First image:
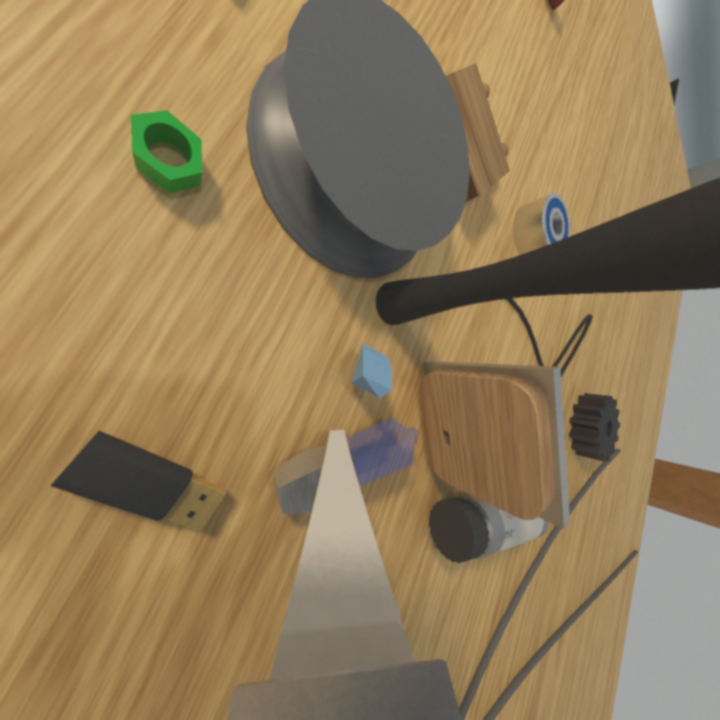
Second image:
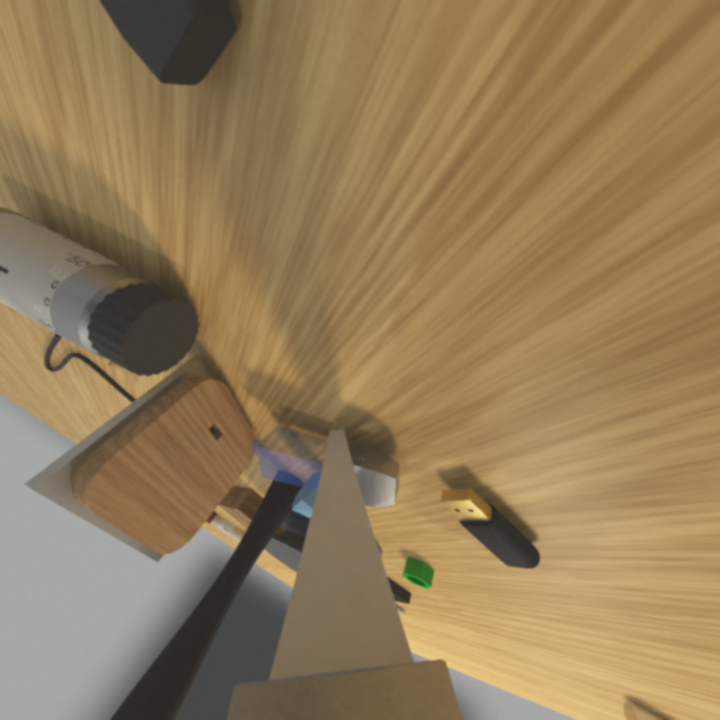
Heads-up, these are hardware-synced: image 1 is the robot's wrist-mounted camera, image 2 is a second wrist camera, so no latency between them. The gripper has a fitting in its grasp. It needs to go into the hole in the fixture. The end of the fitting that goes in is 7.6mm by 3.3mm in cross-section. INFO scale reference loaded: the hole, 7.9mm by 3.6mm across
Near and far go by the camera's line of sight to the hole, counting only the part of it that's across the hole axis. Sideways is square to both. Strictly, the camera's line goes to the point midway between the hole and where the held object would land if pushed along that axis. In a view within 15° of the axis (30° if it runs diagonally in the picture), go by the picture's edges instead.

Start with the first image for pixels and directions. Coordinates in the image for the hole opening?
(446, 439)
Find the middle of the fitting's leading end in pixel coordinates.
(415, 435)
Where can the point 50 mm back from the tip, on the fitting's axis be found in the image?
(307, 481)
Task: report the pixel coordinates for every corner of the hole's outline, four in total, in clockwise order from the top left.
(442, 430), (448, 432), (450, 448), (444, 446)
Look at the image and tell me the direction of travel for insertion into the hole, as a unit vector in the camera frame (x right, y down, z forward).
[0.82, -0.21, 0.53]
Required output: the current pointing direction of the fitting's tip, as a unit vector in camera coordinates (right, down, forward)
[0.86, -0.21, 0.46]
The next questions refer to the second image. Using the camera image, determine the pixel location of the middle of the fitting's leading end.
(256, 446)
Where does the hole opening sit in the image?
(216, 431)
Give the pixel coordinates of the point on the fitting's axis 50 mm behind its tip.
(368, 476)
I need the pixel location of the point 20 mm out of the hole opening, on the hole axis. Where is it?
(253, 445)
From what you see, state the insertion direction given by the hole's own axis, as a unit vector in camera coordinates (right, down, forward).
[-0.91, -0.17, 0.37]
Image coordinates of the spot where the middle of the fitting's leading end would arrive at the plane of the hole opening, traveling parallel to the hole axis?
(228, 436)
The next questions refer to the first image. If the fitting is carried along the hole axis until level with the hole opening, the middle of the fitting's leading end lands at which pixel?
(439, 423)
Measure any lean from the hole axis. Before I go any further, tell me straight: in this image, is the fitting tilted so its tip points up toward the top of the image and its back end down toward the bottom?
No
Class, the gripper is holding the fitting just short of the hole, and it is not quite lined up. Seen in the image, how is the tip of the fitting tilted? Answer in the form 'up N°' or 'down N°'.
down 3°
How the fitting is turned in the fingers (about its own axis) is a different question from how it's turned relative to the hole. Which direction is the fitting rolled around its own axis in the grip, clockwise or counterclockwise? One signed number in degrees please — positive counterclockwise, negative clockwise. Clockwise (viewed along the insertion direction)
0
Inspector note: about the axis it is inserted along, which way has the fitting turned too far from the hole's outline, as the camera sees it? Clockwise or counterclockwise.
clockwise
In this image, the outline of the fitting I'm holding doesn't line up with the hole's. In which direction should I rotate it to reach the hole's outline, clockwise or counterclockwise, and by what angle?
Counterclockwise, 18°.
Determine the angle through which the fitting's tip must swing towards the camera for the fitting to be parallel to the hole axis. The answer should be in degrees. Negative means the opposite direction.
-4
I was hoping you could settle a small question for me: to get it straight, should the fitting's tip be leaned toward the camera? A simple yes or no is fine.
No
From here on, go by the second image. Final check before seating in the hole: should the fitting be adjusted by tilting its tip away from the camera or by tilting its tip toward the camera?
It should be adjusted by tilting its tip 2° away from the camera.
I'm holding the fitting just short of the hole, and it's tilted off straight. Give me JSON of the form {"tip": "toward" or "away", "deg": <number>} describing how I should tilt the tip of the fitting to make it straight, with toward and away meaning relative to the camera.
{"tip": "away", "deg": 2}
